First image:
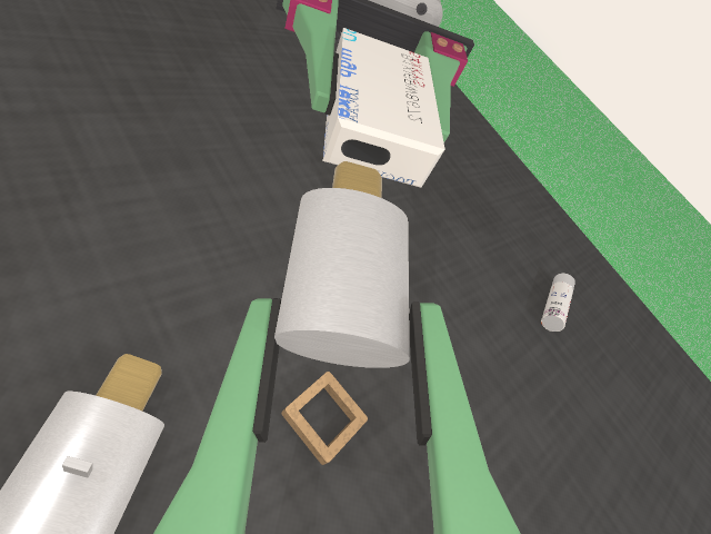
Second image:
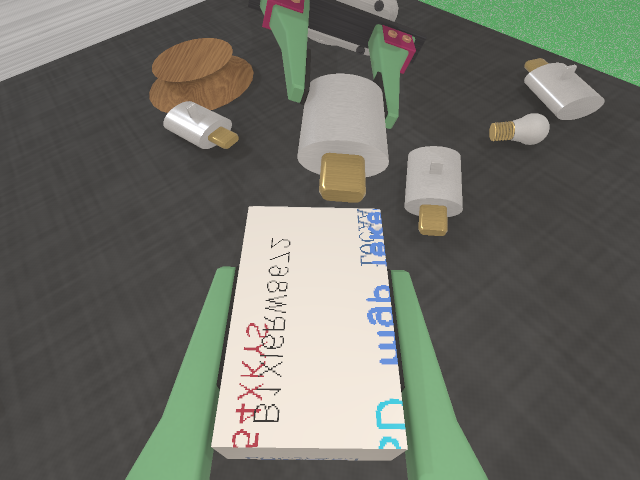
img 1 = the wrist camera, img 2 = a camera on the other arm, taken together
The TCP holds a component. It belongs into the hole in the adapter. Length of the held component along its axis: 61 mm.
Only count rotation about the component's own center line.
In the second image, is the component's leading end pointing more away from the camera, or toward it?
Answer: Toward
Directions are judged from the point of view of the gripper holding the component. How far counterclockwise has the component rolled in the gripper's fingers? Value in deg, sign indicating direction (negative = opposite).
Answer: -15
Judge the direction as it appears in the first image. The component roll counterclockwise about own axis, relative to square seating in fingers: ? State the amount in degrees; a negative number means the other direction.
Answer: -15
